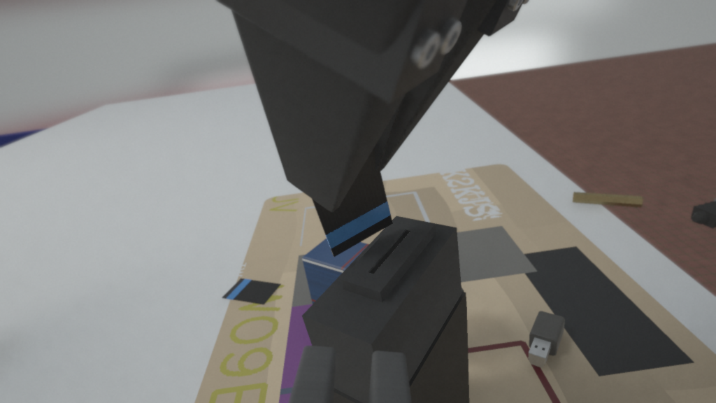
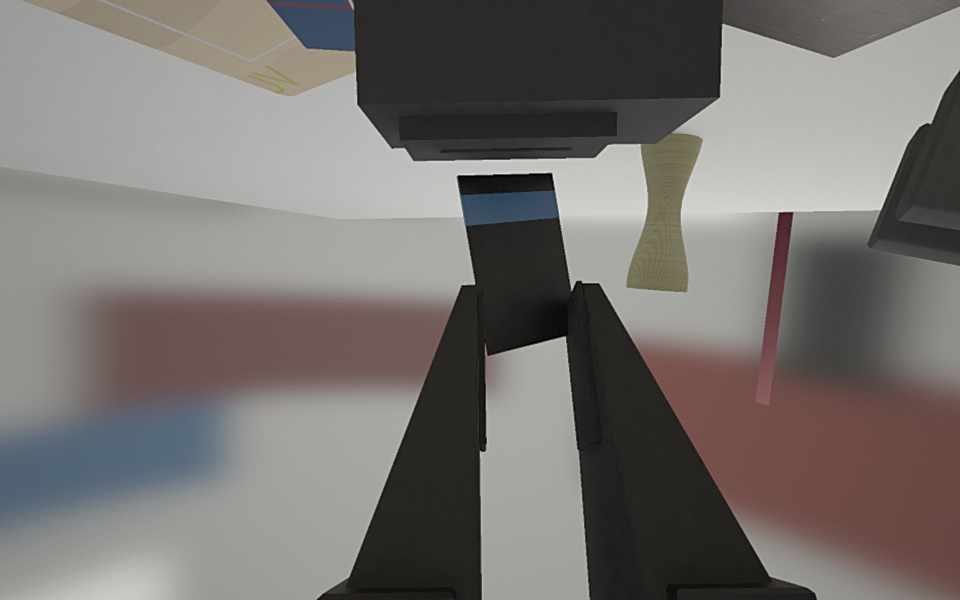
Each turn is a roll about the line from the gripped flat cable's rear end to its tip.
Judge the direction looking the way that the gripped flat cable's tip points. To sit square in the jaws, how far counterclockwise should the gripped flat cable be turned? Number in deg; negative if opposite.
27
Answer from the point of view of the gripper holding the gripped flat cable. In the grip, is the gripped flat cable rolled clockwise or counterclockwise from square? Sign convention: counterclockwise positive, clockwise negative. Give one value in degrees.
-27
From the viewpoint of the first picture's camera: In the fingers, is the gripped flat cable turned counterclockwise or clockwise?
clockwise
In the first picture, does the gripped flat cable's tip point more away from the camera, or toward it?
away
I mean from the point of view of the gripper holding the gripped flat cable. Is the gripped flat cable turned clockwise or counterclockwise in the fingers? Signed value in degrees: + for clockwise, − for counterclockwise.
27
